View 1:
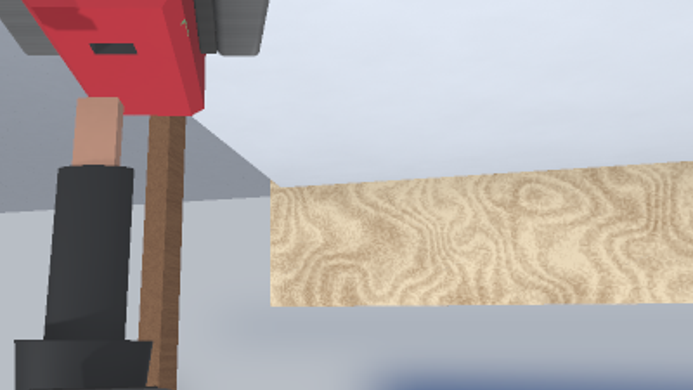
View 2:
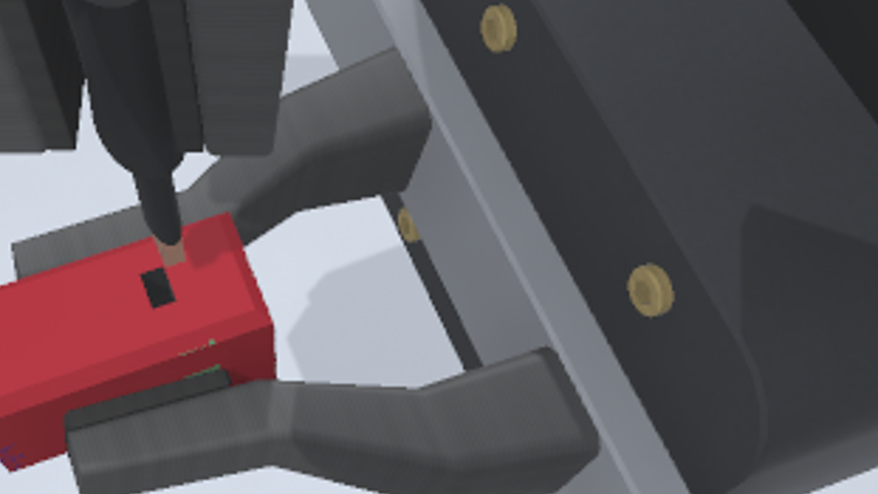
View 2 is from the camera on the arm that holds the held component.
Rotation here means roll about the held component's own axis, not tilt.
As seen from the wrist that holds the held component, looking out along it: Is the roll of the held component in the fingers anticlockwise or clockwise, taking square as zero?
Anticlockwise
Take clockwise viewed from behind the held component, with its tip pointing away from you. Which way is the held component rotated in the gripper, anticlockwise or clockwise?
Anticlockwise
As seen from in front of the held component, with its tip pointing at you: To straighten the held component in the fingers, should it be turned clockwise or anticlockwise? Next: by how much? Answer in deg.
24.2° anticlockwise
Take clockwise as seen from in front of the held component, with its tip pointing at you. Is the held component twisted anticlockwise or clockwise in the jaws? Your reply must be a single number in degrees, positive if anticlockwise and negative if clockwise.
-24.2
